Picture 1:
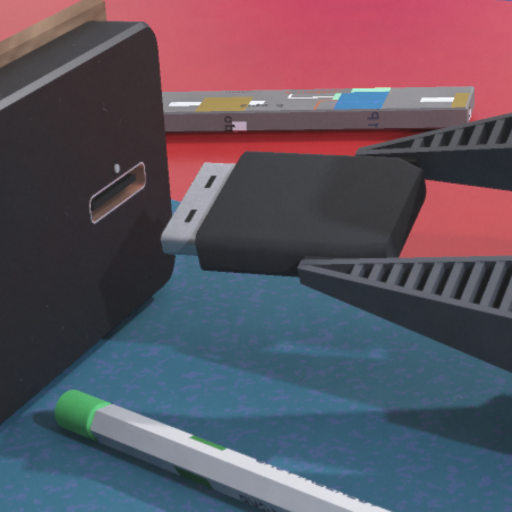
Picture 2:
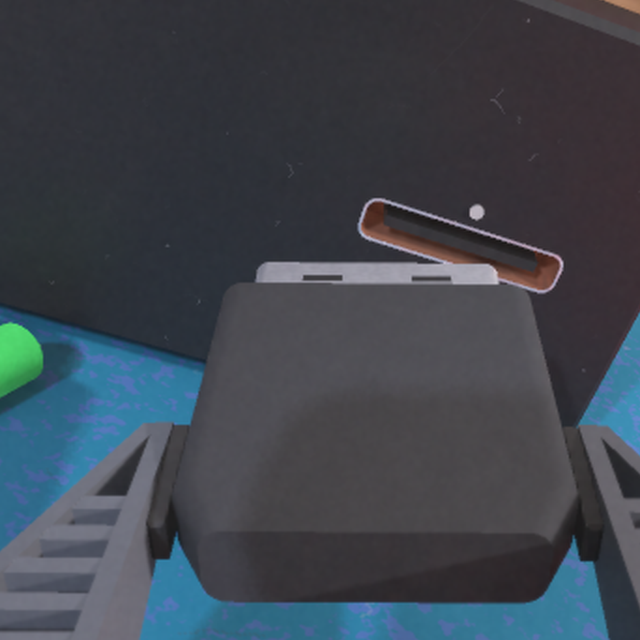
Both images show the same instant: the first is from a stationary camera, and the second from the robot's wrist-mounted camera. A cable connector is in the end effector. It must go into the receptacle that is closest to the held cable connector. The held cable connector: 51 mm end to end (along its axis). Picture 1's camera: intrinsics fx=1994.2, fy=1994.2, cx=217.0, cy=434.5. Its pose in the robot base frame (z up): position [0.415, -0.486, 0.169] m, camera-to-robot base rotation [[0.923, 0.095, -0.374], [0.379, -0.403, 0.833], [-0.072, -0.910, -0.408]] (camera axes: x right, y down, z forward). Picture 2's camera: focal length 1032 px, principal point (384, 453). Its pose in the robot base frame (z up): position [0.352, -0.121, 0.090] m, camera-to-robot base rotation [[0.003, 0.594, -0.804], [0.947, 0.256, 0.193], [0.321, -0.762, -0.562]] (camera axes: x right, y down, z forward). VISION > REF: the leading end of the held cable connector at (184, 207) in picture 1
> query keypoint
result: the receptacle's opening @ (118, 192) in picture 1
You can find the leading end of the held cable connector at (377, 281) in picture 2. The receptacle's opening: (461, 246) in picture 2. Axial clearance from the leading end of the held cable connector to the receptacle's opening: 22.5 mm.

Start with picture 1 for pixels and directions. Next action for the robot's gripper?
Roll the cable connector 18 degrees clockwise, as seen from its back end. Shift the cable connector 2.6 mm toward the top of the picture and 13.2 mm away from the viewer. Then guide it straight in.
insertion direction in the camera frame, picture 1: [-0.92, -0.10, 0.37]
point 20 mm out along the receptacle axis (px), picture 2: (471, 315)
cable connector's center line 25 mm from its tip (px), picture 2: (376, 394)
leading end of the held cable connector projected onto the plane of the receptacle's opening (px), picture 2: (377, 206)
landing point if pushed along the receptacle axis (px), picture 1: (92, 202)
